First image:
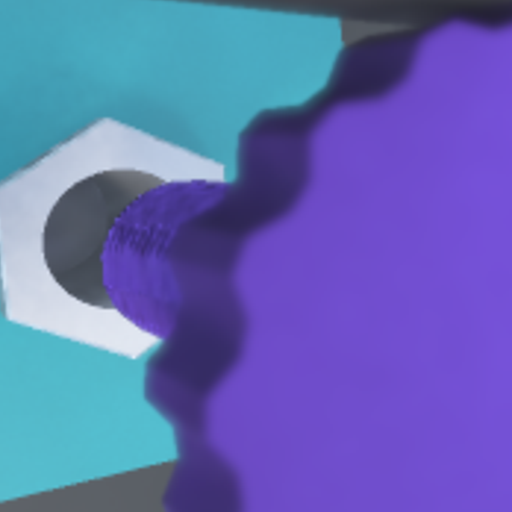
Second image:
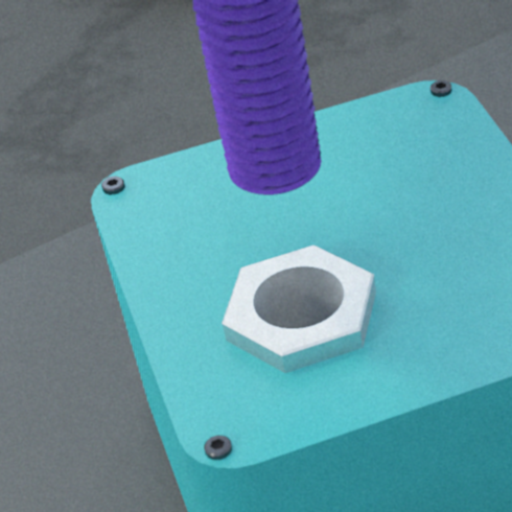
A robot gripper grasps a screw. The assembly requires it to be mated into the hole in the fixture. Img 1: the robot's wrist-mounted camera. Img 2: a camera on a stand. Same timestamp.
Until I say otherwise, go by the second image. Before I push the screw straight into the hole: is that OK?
Yes. It's lined up and straight, so push it straight in.
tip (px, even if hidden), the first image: (187, 257)
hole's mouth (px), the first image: (122, 239)
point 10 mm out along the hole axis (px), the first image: (142, 244)
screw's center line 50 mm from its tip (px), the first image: (375, 310)
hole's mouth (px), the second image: (298, 296)
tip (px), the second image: (275, 167)
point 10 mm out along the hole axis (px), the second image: (291, 254)
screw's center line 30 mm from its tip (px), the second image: (247, 8)
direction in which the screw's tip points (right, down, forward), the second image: [0.09, 0.72, 0.69]
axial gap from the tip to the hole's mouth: 29.1 mm
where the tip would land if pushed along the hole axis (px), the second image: (297, 297)
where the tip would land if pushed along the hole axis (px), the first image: (122, 239)
